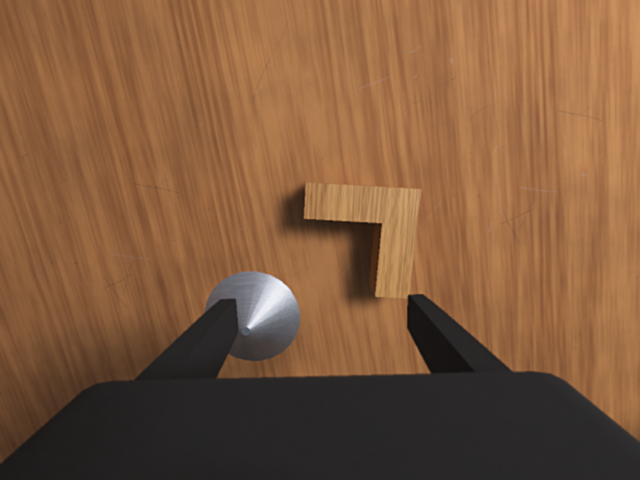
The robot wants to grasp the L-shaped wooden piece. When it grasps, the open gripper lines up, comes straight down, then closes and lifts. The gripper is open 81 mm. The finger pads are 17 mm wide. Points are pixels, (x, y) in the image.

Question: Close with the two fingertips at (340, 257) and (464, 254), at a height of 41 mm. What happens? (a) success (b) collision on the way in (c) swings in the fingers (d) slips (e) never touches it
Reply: e
